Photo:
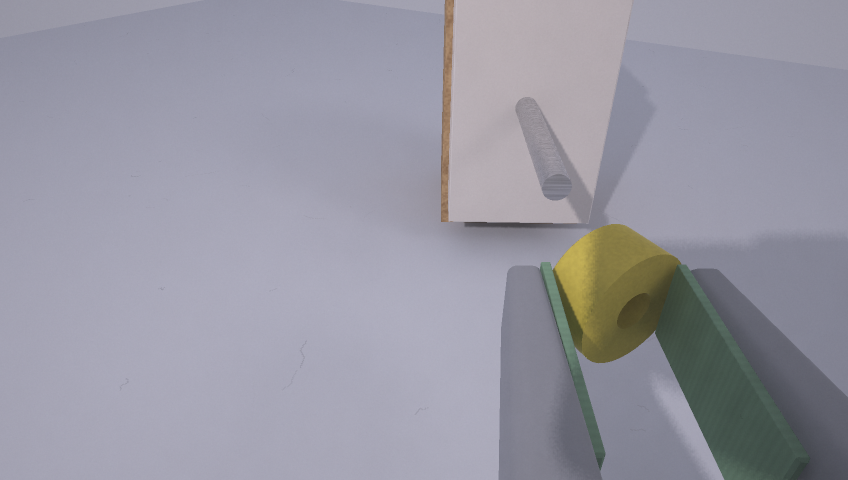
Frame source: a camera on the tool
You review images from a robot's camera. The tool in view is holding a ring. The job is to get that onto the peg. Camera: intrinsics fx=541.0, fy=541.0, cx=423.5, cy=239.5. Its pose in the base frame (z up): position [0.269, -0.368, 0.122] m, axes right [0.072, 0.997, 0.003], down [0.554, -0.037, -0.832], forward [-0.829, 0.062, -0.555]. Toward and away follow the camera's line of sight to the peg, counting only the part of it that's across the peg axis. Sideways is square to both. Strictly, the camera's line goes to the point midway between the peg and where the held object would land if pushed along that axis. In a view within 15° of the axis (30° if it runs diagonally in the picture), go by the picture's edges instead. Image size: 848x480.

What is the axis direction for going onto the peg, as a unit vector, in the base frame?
[-1.00, 0.09, 0.00]
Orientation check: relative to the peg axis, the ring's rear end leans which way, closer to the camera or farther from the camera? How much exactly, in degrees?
Farther, 14°
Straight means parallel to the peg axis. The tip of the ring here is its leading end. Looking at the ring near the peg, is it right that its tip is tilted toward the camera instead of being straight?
Yes
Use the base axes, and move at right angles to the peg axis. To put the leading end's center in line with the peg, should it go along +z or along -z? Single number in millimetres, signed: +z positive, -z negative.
-0.5
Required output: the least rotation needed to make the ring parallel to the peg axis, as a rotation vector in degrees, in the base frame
[0, -1, -30]
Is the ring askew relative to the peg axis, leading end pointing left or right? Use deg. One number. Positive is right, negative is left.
-26
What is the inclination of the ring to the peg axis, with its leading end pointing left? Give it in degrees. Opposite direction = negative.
+26
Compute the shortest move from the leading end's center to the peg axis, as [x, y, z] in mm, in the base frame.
[0.0, 0.4, -0.5]
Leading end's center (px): [590, 277]
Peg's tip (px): [556, 187]
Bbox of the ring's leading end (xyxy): [541, 223, 636, 326]
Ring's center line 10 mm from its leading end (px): [630, 308]
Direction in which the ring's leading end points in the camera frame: [-0.47, -0.50, 0.73]
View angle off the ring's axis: 59°
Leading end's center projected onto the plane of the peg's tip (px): [555, 185]
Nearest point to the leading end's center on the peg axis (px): [591, 279]
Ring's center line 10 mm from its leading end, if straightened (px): [603, 312]
